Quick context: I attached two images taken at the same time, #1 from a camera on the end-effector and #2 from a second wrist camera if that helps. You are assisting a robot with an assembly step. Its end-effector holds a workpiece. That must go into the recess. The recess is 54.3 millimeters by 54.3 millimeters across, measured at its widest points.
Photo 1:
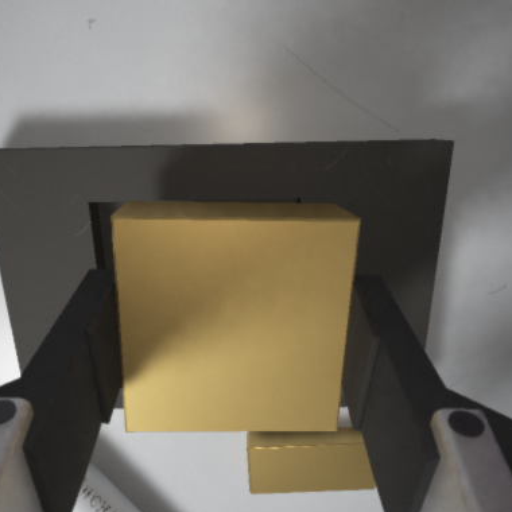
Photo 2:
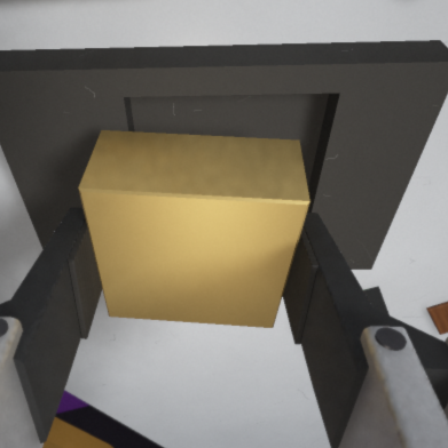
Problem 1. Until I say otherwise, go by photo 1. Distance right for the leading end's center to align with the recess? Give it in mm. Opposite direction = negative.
-8.2
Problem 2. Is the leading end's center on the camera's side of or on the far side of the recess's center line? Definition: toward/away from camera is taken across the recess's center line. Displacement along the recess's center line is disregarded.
camera's side
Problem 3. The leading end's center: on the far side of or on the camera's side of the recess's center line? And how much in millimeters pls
camera's side, 4.5 mm
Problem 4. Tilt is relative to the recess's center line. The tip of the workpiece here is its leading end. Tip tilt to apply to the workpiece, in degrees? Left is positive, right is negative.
-3°
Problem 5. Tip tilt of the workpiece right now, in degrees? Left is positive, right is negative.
+3°
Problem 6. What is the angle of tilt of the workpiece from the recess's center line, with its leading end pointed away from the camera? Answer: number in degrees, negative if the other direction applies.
2
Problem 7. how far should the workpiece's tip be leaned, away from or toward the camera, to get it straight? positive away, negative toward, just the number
-2°
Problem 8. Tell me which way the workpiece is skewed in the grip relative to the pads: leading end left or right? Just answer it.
left
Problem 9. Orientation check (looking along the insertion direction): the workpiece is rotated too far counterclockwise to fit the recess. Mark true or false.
False
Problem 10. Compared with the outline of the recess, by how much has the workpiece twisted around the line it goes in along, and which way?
Clockwise, 2°.
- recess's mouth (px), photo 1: (198, 300)
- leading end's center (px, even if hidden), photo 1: (230, 299)
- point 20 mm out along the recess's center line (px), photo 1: (192, 328)
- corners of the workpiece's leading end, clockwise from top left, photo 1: (131, 203), (330, 205), (314, 382), (140, 382)
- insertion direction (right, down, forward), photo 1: [0.02, -0.37, 0.93]
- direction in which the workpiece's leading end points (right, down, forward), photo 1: [-0.04, -0.36, 0.93]
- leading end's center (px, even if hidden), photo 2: (197, 207)
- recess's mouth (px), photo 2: (227, 182)
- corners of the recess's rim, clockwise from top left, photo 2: (123, 97), (340, 93), (303, 245), (145, 246)
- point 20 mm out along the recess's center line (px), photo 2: (230, 228)
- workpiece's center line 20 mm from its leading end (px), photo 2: (192, 259)
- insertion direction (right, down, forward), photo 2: [0.02, -0.73, 0.69]
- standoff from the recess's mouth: 7.9 mm
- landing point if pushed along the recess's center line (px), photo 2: (197, 190)
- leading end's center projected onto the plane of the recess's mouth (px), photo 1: (230, 289)
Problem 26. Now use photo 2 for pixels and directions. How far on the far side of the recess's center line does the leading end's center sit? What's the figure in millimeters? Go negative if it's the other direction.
2.8
